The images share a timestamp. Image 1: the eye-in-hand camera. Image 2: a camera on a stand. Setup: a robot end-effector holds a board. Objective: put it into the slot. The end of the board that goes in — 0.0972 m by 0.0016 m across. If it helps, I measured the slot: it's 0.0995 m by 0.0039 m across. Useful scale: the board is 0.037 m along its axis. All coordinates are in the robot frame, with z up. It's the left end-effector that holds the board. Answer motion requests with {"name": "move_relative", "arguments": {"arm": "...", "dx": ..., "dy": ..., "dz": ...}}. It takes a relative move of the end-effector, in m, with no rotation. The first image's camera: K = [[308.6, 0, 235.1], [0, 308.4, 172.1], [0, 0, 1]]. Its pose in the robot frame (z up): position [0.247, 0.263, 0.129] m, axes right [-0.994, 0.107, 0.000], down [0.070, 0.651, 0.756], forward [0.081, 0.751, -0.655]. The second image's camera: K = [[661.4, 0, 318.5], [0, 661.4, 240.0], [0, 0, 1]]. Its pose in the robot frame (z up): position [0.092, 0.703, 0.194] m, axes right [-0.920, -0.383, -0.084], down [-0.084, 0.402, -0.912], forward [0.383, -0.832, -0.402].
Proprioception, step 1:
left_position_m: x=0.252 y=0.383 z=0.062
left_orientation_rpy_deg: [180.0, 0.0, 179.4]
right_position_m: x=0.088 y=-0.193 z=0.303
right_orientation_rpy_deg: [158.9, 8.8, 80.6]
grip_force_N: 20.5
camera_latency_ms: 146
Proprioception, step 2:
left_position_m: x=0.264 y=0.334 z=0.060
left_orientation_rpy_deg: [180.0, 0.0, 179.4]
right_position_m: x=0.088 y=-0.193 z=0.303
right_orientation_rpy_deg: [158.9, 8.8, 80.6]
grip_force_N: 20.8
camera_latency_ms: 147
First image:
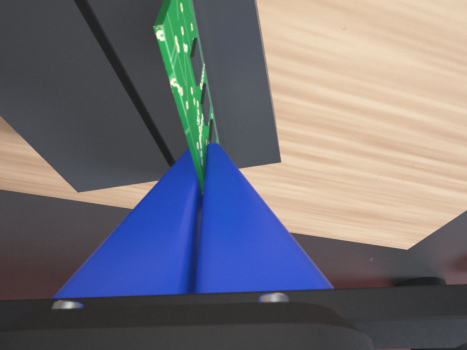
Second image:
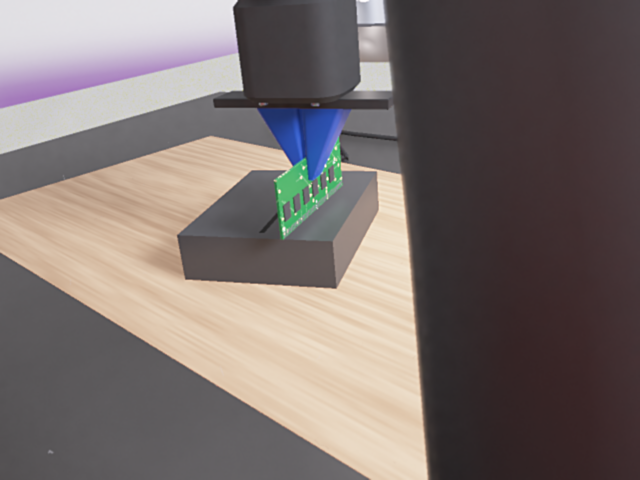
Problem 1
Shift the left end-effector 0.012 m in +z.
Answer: {"name": "move_relative", "arguments": {"arm": "left", "dx": 0.000, "dy": 0.000, "dz": 0.012}}

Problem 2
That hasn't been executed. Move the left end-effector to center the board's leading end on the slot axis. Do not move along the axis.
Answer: {"name": "move_relative", "arguments": {"arm": "left", "dx": 0.029, "dy": -0.017, "dz": 0.000}}
